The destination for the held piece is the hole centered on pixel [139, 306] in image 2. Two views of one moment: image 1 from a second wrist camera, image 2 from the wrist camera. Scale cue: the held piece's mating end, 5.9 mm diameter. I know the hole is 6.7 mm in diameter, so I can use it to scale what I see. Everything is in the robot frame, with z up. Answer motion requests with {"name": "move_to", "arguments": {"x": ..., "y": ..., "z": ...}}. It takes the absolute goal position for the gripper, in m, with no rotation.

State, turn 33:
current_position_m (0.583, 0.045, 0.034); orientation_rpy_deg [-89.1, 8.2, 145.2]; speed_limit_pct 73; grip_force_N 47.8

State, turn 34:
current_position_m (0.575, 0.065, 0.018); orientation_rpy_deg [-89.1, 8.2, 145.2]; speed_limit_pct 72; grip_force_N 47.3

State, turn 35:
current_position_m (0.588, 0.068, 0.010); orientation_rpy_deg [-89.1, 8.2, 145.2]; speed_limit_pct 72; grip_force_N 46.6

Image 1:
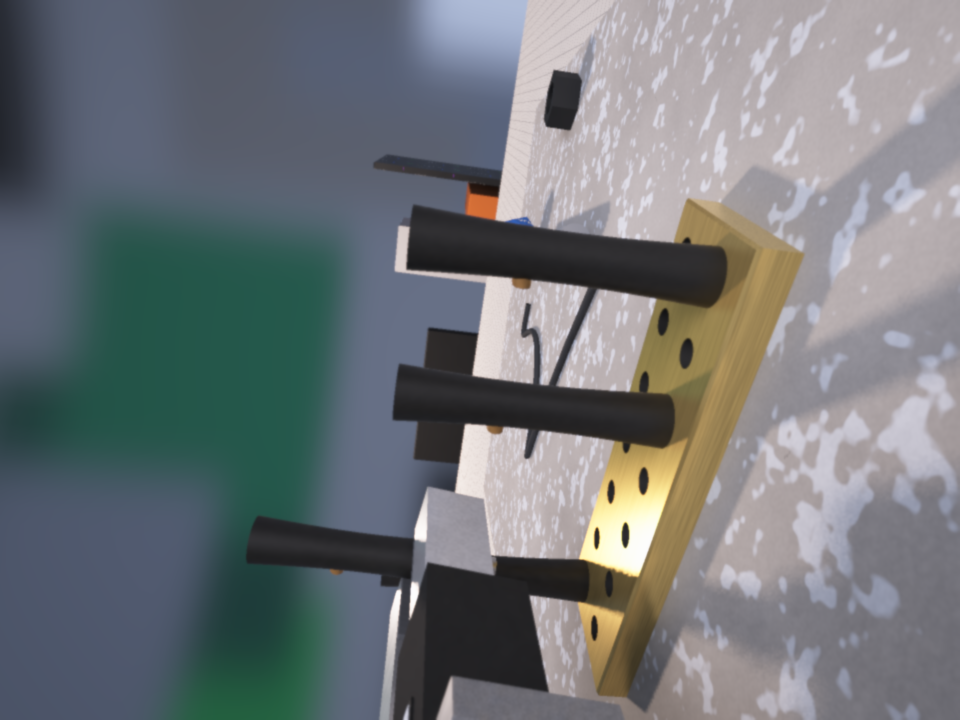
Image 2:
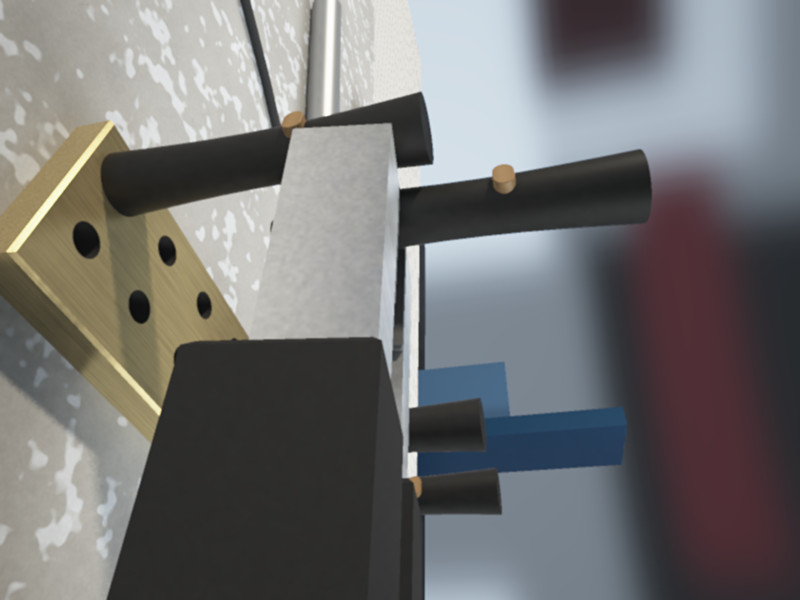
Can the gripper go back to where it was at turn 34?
{"name": "move_to", "arguments": {"x": 0.575, "y": 0.065, "z": 0.018}}
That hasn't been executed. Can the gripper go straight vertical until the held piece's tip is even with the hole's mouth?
{"name": "move_to", "arguments": {"x": 0.588, "y": 0.068, "z": -0.019}}
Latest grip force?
46.6 N
